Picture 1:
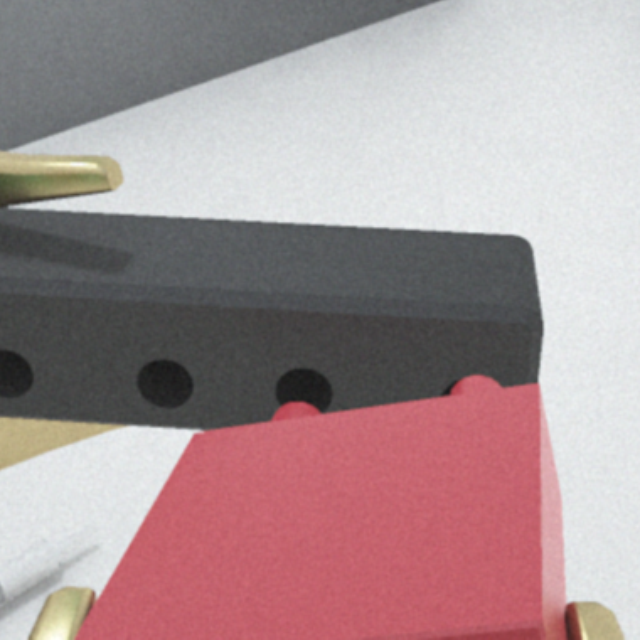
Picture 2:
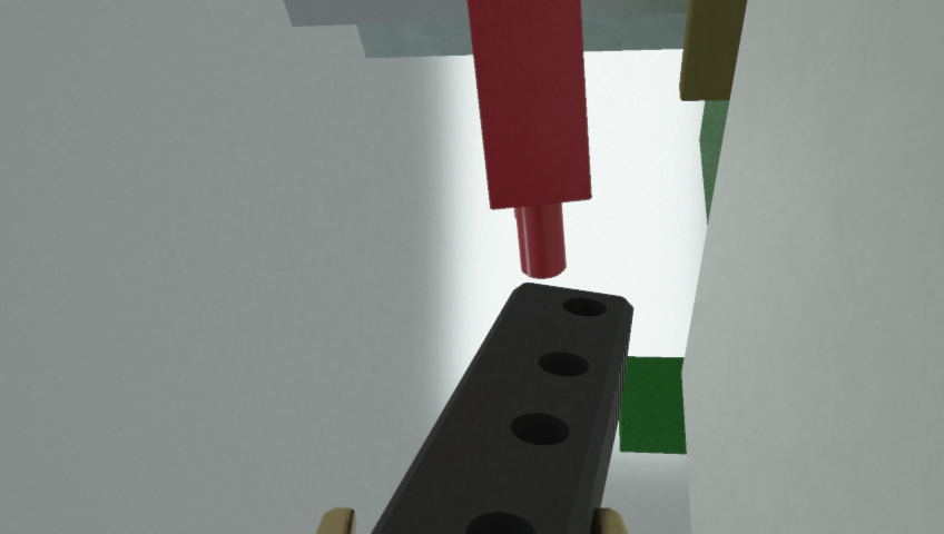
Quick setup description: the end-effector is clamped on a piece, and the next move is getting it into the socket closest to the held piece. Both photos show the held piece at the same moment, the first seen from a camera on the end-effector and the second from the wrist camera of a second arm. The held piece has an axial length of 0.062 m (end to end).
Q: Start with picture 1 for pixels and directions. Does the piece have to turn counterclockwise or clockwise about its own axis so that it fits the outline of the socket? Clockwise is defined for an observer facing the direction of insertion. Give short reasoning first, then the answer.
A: Across its leading end, its midline runs from (274, 429) to (505, 396)
Matched to the socket, that would run from (271, 401) to (507, 425)
So it's rolled about 15° counterclockwise
=> Clockwise
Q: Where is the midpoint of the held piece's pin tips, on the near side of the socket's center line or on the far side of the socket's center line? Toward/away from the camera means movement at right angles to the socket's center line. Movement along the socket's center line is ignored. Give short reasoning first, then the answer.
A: Picture 1: leading end at (387, 412), socket at (386, 398)
Picture 2: leading end at (538, 242), socket at (574, 333)
Let g be the gap along the axis, d the offset away from picture 1's camera, and s the offset to the right in picture 1
s ≈ 0.3 mm
In picture 1 it looks 1.9 mm out along the axis: 0.54 g + 0.84 d = 1.9
In picture 2 it looks 14.6 mm out along the axis: 0.9 g - 0.06 d + 0.43 s = 14.6
Solving: g = 15.6 mm, d = -7.7 mm
=> Near side
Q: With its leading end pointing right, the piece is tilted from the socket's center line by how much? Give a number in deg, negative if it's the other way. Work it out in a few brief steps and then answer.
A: Leading end at (387, 412)
30 mm back along its center line: (357, 530)
If it were straight, that would be at (376, 567)
The difference has a component of 21.9 px left
At about 9.38 px/mm, that's 21.9 / 9.38 = 2.3 mm
Its back end leans asin(2.3 / 30) = 4° that way, so its leading end points right
=> 4
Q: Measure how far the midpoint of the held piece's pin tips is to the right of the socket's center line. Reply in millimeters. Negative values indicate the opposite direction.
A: 0.3
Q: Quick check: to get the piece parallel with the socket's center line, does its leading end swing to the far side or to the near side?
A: Near side
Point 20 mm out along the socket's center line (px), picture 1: (380, 482)
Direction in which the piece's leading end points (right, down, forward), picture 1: [0.16, -0.29, 0.94]
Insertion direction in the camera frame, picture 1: [0.09, -0.43, 0.90]
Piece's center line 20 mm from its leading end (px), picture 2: (528, 127)
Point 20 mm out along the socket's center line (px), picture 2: (586, 224)
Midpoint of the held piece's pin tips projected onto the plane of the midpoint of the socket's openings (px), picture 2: (531, 325)
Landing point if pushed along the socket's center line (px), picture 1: (392, 351)
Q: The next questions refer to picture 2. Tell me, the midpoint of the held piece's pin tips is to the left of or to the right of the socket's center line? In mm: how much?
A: 7.6 mm left
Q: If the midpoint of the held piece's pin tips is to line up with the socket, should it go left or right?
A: Right
